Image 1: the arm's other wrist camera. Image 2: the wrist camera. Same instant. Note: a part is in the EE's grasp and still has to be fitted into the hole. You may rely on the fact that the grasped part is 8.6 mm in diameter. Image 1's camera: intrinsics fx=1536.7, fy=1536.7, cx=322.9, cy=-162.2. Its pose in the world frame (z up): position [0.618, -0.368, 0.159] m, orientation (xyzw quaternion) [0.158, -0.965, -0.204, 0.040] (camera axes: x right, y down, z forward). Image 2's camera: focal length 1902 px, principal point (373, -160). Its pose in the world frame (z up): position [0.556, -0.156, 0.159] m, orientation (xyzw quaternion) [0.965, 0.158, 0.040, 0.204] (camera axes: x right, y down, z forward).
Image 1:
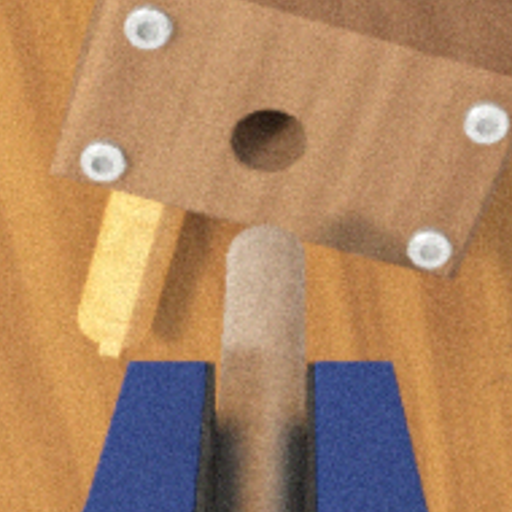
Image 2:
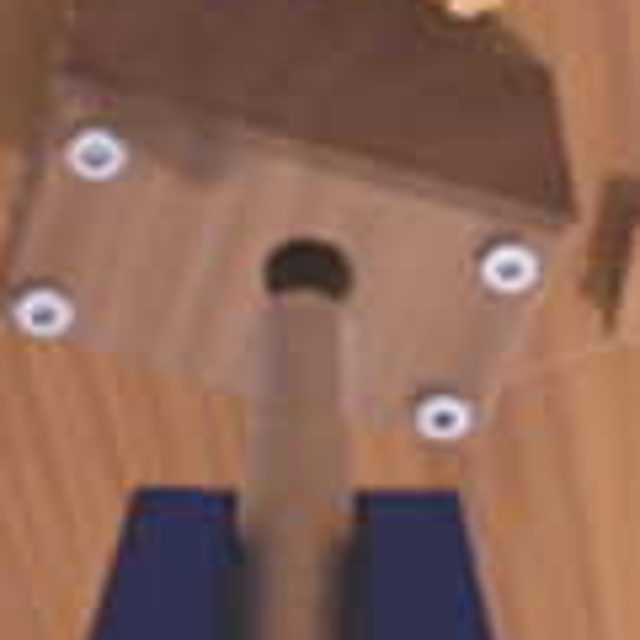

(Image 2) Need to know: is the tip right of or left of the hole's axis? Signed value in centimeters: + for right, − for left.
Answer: -0.01
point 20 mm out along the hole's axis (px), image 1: (265, 252)
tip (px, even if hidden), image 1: (266, 251)
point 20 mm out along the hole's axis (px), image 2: (302, 417)
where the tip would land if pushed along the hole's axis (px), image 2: (306, 233)
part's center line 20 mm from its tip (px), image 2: (298, 482)
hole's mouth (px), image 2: (306, 277)

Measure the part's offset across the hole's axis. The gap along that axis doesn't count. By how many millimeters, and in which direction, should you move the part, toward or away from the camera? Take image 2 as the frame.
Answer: 5.1 mm away from the camera
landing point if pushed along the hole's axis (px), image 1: (269, 178)
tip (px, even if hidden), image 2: (303, 323)
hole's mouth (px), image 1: (269, 142)
